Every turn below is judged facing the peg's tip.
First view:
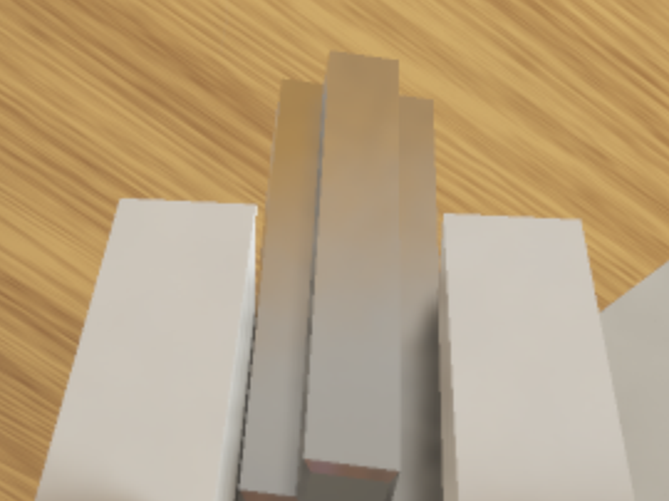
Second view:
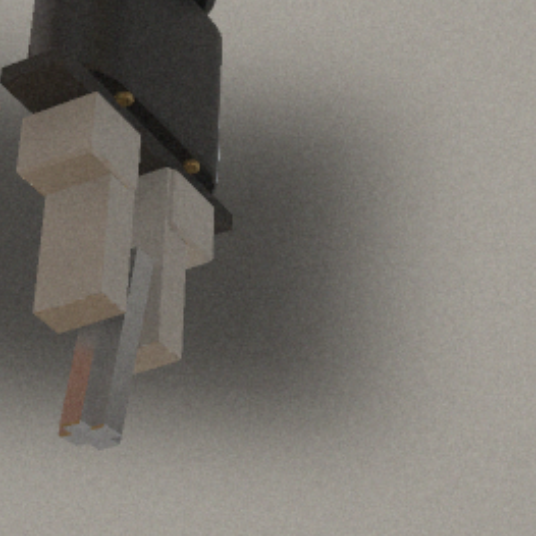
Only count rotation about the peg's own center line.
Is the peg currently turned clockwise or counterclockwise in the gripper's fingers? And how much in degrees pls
Counterclockwise, 7°
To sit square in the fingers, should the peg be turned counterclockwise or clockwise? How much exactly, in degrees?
Clockwise, 7°
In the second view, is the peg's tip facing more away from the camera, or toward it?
Toward
